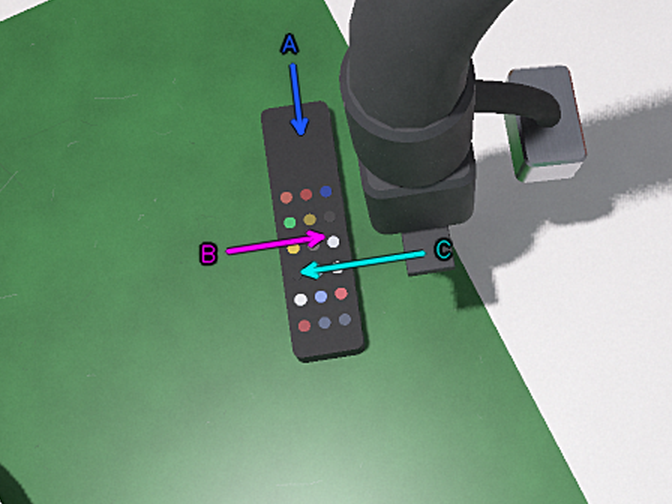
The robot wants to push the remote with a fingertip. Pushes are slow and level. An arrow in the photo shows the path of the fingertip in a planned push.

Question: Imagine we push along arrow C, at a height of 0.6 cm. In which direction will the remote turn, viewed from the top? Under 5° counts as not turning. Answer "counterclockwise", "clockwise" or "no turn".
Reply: clockwise
